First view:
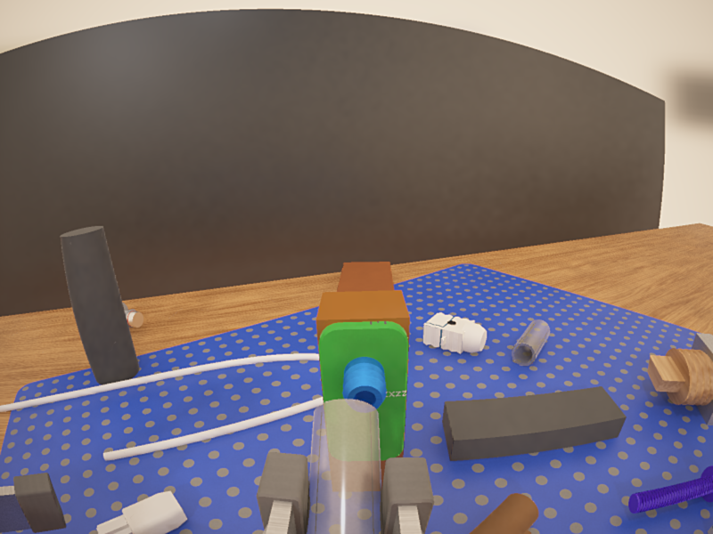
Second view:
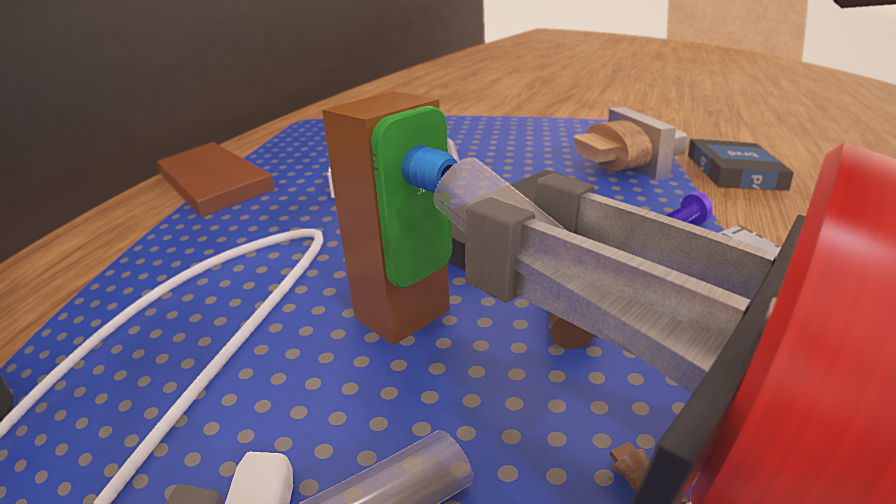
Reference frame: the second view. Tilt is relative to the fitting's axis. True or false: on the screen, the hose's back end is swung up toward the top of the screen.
False
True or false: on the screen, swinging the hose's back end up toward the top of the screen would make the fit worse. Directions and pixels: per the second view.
False
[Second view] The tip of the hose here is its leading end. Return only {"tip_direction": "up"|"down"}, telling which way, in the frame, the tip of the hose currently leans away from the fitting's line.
{"tip_direction": "up"}
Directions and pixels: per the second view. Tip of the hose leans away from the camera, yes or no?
No
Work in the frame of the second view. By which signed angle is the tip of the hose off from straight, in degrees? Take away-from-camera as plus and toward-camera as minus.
-11°
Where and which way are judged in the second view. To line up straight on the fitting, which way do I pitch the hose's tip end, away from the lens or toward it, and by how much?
Away from the lens, 11°
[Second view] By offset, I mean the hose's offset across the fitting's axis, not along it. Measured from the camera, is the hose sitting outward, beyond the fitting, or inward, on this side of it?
Inward
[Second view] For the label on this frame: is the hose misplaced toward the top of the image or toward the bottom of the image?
Bottom
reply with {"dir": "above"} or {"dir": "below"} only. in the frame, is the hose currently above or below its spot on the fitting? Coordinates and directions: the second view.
{"dir": "below"}
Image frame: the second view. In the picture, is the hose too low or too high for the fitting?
It's too low in the picture.
